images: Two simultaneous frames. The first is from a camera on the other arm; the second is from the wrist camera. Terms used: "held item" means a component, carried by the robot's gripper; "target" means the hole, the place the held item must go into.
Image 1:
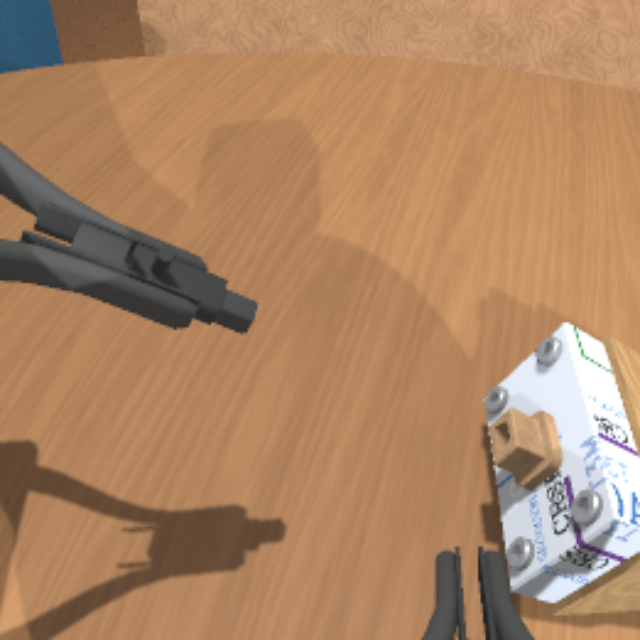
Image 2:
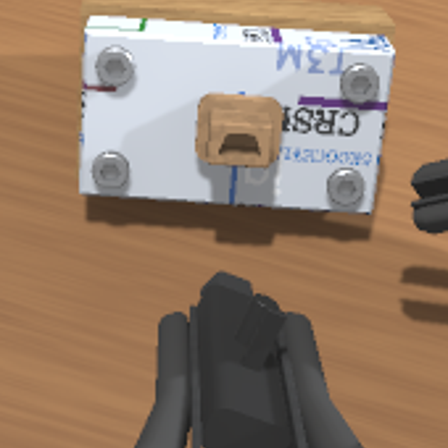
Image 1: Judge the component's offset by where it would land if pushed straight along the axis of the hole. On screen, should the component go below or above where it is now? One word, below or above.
below
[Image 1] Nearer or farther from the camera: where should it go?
nearer
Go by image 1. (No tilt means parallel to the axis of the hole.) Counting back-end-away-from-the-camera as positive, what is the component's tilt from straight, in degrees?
-2 degrees
